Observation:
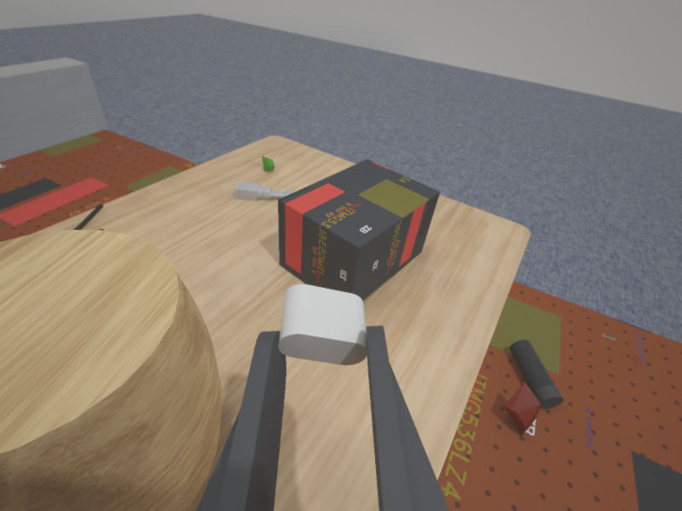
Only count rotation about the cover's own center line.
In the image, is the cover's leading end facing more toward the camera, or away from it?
away

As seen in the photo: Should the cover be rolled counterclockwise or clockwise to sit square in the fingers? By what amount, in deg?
21° counterclockwise

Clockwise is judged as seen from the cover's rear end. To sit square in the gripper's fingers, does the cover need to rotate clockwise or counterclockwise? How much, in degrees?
21° counterclockwise

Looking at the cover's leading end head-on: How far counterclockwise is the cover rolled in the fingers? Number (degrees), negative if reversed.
+21
